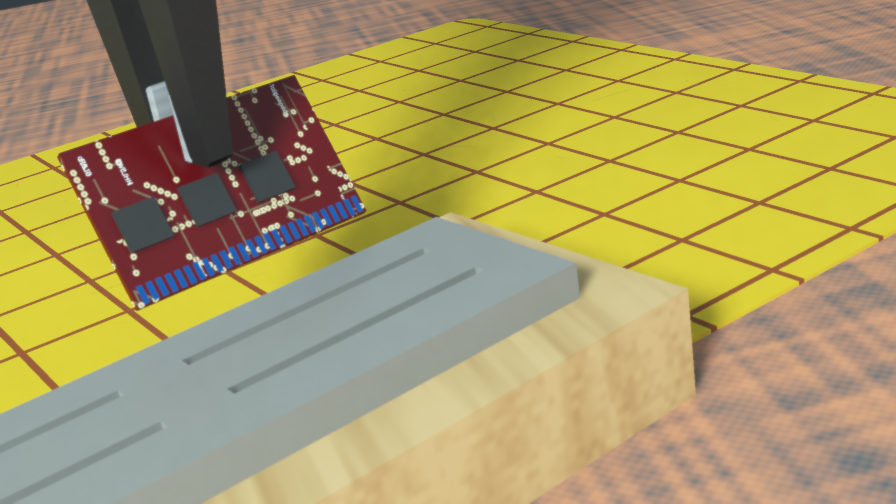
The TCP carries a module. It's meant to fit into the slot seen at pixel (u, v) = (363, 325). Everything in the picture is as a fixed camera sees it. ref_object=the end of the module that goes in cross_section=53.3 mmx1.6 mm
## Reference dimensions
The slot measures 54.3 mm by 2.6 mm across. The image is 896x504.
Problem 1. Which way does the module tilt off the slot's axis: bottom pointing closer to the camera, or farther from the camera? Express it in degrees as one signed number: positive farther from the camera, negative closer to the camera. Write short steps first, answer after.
If it were straight, the module would be seen about 68° from end-on
It's seen about 97° from end-on
Its tail end leans 97 - 68 = 29° farther from the camera, so its bottom points closer to the camera
So: -29

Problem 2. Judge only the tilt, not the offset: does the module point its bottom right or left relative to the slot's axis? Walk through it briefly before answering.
Bottom at [258, 258]
20 mm back along its center line: [211, 168]
If it were straight, that would be at [236, 162]
The difference has a component of 27.9 px left
At about 5.28 px/mm, that's 27.9 / 5.28 = 5.3 mm
Its tail end leans asin(5.3 / 20) = 15° that way, so its bottom points right
So: Right

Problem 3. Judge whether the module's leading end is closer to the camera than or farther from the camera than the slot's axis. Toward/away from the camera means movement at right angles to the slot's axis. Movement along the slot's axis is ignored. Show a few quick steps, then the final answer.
Bottom at [258, 258], slot at [363, 325]
Gap along the axis ≈ 4.3 mm
Pushed straight in, it lands at [263, 278]
Its miss has a component of 67.4 px farther from the camera
Scale that way ≈ 2.25 px/mm
Offset = 67.4 / 2.25 = 30.0 mm
So: Farther

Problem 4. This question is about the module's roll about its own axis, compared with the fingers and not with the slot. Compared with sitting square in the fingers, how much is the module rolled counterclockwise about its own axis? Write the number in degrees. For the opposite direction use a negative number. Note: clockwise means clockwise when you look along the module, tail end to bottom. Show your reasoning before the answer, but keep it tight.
Across its bottom, its midline runs from [140, 309] to [362, 213]
Square in the fingers, that would run from [141, 308] to [362, 213]
So it's rolled about 0°
So: 0

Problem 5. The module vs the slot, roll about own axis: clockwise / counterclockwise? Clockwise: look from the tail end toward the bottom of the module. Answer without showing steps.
Counterclockwise

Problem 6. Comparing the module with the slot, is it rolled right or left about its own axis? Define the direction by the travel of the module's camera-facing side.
Right
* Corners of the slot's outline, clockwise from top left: [226, 388], [475, 266], [484, 270], [234, 393]
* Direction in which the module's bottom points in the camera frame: [0.47, 0.88, -0.06]
